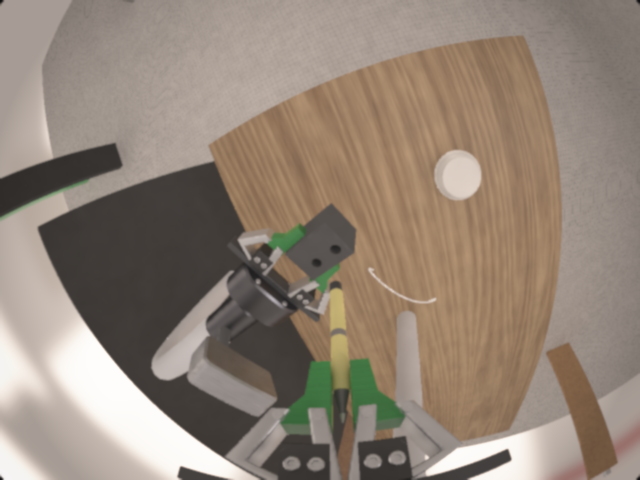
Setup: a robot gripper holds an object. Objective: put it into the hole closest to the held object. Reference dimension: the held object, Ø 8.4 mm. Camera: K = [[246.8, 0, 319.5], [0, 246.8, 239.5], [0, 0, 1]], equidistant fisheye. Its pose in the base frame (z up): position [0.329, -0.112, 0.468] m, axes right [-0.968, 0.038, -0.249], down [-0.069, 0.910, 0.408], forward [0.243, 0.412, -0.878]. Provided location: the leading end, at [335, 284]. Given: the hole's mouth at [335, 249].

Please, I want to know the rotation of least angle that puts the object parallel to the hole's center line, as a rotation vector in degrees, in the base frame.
[-2, 9, -1]
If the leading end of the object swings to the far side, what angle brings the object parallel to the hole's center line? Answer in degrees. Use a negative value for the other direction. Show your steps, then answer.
If it were straight, the object would be seen about 41° from end-on
It's seen about 38° from end-on
Its rear end leans 41 - 38 = 3° to the near side, so its leading end points to the far side
So: -3
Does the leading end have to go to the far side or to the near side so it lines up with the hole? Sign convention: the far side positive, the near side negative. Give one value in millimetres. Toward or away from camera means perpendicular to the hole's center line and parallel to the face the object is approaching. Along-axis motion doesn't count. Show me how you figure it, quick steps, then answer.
Leading end at [335, 284], hole at [335, 249]
Gap along the axis ≈ 43.8 mm
Pushed straight in, it lands at [341, 249]
Its miss has a component of 0.8 px to the near side
Scale that way ≈ 1.03 px/mm
Offset = 0.8 / 1.03 = 0.8 mm
So: 0.8
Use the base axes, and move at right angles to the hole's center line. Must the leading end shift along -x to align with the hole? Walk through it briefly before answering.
Move right ≈ -5.0 mm, along [-0.98, 0.17, -0.10]
Move to the far side ≈ 0.8 mm, along [0.18, 0.98, -0.08]
x: -5.0 × -0.98 + 0.8 × 0.18 = 5.0 mm
So: No
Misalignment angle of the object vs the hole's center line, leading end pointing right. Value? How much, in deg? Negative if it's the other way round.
-8
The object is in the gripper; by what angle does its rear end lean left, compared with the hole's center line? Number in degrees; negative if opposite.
-8
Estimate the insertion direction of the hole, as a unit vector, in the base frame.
[0.08, -0.10, -0.99]
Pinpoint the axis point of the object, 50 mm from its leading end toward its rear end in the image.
[339, 343]
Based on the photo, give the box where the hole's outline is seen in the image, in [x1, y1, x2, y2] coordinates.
[329, 244, 341, 254]
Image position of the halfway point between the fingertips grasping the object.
[340, 368]
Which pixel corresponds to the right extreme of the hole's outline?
[341, 250]
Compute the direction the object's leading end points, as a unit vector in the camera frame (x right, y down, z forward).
[0.01, -0.47, 0.88]
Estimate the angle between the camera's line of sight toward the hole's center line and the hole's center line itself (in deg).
33°
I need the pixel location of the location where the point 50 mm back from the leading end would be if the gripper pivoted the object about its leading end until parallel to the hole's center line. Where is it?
[324, 345]
